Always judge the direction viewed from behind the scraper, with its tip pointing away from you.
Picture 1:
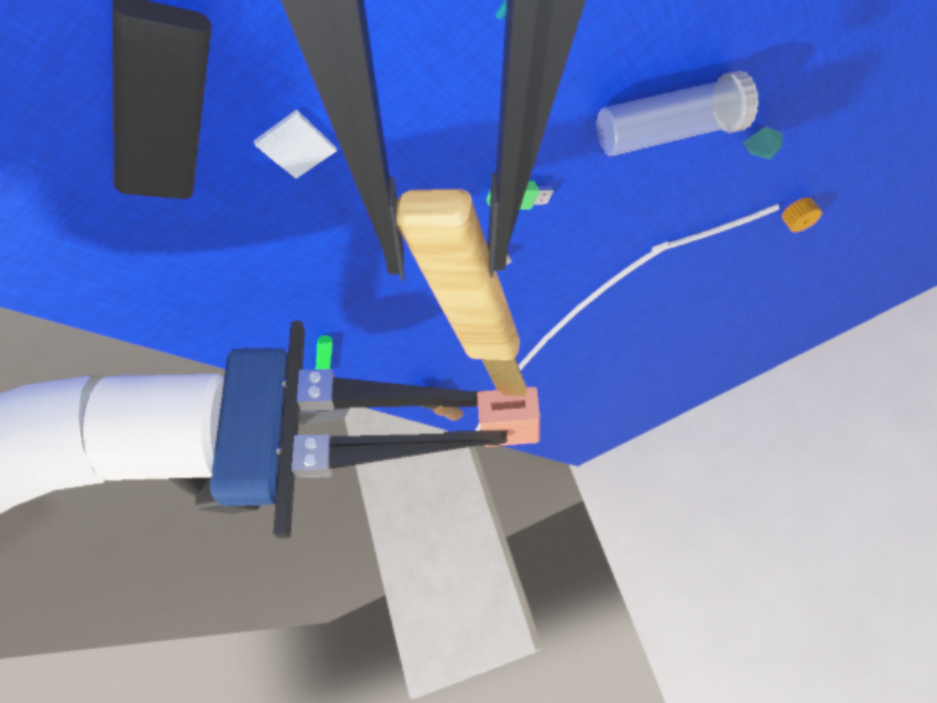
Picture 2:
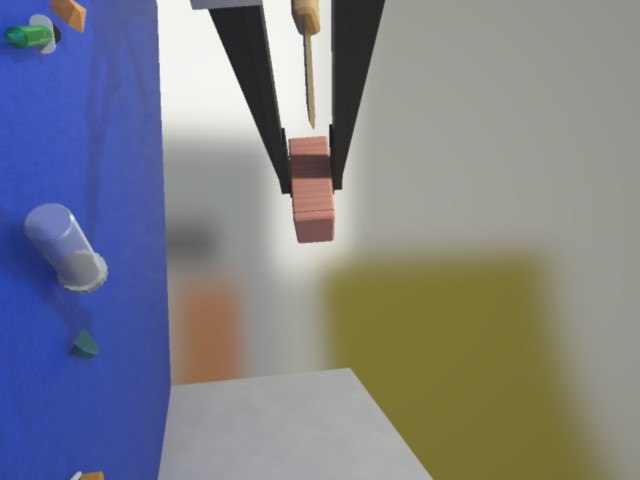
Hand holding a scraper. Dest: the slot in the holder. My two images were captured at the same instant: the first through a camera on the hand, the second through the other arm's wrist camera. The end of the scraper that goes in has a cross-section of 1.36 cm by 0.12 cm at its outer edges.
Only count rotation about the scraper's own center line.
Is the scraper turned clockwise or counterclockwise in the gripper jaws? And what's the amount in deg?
11° clockwise
